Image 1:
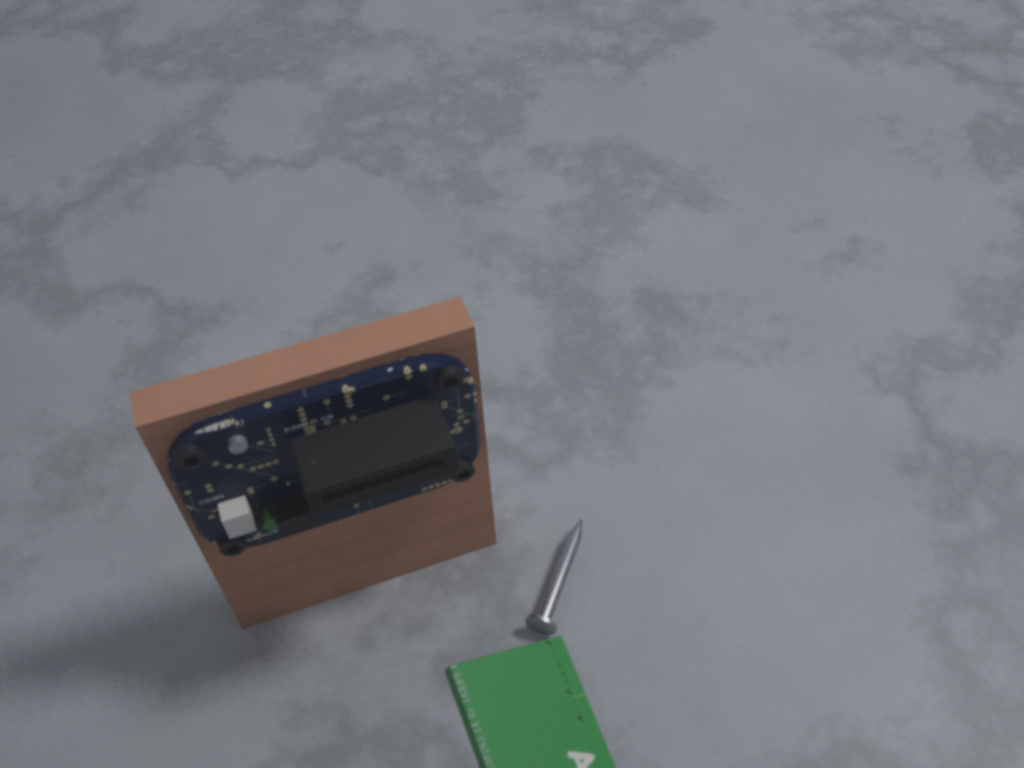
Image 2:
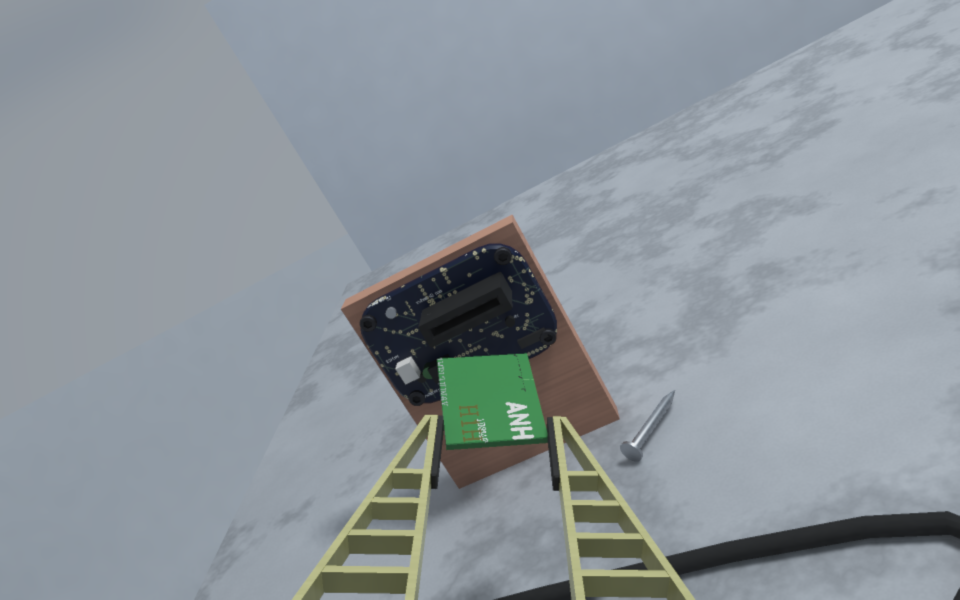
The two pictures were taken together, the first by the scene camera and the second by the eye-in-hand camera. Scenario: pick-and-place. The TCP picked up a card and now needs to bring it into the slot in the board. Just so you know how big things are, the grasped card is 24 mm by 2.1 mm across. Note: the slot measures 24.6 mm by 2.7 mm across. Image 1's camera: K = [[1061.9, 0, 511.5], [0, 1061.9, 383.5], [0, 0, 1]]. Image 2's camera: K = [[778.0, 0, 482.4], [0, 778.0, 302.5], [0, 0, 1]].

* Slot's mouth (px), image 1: (384, 481)
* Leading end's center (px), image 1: (504, 651)
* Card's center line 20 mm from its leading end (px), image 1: (549, 766)
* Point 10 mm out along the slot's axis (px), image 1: (398, 522)
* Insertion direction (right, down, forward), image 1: [-0.34, -0.72, 0.60]
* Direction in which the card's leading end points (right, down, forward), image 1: [-0.37, -0.84, 0.39]
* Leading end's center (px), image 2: (482, 358)
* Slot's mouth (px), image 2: (464, 317)
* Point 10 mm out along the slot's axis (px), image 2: (463, 331)
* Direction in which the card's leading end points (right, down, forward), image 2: [-0.11, -0.56, 0.82]
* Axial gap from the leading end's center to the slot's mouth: 43.7 mm
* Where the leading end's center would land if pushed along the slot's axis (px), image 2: (486, 296)
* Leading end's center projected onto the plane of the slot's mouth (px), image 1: (429, 457)
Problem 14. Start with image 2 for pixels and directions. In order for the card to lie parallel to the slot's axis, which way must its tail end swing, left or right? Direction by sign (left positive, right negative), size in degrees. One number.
+9
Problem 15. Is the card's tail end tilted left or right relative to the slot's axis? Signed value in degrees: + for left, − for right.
-9
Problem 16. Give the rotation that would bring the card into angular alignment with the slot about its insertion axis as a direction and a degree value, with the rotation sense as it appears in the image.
anticlockwise 29 deg
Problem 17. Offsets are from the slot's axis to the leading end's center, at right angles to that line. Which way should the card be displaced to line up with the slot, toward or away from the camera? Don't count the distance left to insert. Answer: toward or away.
away
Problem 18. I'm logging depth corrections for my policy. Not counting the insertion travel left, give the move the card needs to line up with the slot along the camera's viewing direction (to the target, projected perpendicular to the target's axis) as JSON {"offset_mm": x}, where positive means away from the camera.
{"offset_mm": 8.2}
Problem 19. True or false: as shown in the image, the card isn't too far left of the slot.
True
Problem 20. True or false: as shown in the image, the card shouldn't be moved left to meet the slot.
False
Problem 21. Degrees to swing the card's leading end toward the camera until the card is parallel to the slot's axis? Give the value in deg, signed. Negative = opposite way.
-11
